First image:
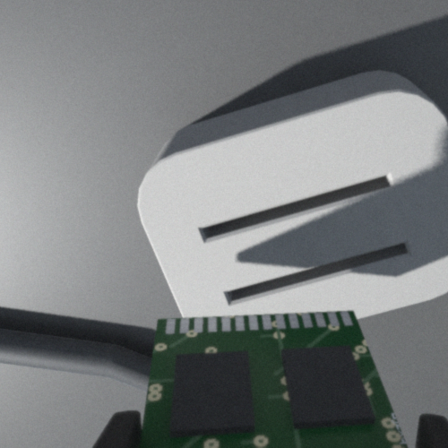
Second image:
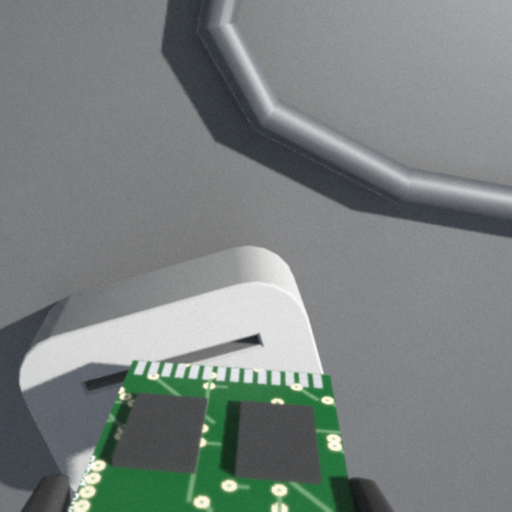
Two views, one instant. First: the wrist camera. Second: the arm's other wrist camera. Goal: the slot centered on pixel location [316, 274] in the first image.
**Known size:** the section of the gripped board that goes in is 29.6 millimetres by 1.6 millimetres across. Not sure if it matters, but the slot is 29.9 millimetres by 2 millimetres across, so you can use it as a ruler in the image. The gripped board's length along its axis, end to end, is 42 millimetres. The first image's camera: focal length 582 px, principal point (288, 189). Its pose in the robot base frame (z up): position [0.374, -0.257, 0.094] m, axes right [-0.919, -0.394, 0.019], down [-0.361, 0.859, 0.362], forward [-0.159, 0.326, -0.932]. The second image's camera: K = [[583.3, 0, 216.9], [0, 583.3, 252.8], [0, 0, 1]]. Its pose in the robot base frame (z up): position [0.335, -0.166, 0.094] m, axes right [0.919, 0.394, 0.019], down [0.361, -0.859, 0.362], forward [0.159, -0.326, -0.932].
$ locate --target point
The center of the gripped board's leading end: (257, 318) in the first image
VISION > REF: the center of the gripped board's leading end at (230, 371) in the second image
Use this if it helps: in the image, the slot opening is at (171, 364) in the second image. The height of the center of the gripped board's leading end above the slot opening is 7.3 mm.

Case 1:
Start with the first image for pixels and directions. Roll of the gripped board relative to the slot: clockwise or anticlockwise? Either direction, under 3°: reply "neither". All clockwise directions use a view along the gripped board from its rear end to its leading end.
clockwise
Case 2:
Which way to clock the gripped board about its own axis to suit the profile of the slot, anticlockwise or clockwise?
anticlockwise
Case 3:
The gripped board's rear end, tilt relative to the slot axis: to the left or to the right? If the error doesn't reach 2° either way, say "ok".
right
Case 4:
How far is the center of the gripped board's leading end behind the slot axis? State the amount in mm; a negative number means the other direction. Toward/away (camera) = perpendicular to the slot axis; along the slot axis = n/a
3.1
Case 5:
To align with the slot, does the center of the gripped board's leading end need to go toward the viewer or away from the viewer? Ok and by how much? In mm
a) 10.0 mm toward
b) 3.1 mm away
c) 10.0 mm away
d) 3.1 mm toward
d
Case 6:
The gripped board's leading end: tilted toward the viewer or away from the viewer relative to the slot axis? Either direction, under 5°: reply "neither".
neither
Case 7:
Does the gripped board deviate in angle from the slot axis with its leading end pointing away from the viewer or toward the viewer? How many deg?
1° toward
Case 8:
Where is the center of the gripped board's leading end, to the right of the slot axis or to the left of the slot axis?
left
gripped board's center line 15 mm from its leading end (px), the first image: (266, 386)
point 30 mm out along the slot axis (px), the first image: (333, 405)
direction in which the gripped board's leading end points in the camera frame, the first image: [-0.12, -0.38, 0.92]
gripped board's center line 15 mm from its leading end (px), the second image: (222, 434)
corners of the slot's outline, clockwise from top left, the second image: (83, 383), (257, 335), (260, 345), (87, 393)
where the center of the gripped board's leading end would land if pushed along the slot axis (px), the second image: (228, 346)
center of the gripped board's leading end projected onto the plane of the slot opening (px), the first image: (258, 292)
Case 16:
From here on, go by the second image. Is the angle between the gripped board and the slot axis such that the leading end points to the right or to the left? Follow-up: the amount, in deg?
6° right
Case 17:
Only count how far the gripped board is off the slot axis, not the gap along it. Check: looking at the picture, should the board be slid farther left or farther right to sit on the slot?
Farther left
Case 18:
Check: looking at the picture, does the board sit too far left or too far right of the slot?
Too far right
